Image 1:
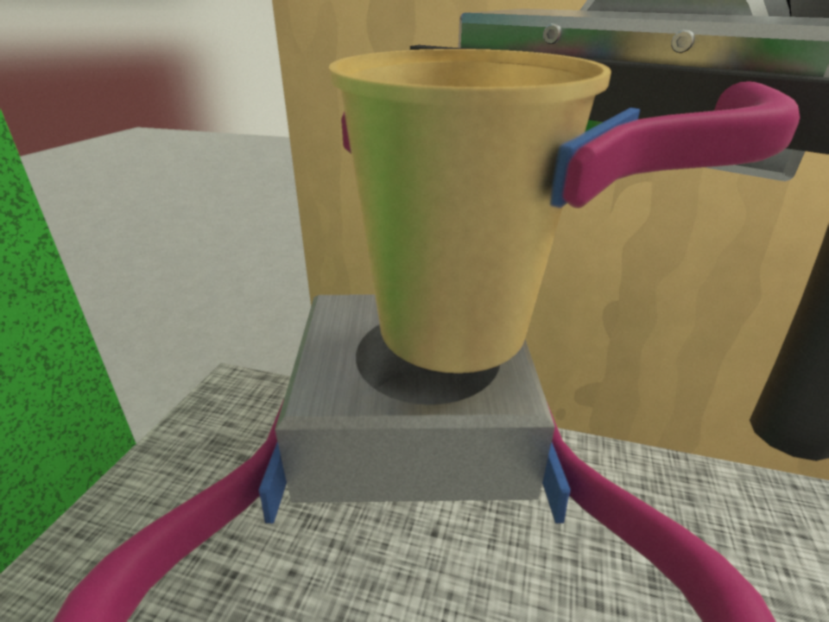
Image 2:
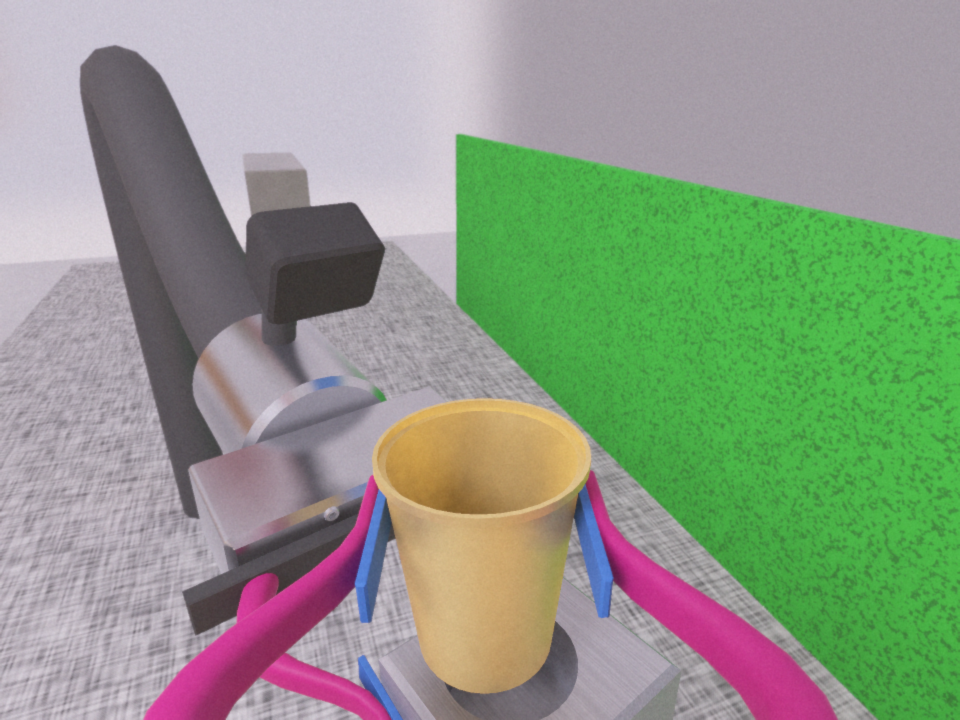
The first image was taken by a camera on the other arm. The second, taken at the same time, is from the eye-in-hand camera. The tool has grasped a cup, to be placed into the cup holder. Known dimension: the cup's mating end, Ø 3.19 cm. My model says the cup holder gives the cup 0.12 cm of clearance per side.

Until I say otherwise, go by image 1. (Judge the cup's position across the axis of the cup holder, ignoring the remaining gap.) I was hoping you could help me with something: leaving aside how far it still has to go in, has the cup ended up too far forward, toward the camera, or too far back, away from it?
forward

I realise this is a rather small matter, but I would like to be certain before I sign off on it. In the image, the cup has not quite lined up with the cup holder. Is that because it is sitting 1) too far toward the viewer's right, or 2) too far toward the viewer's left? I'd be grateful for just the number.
1

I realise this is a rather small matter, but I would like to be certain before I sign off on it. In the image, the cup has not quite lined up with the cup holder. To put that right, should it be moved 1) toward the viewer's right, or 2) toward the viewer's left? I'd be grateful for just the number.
2

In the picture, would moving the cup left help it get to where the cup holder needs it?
Yes
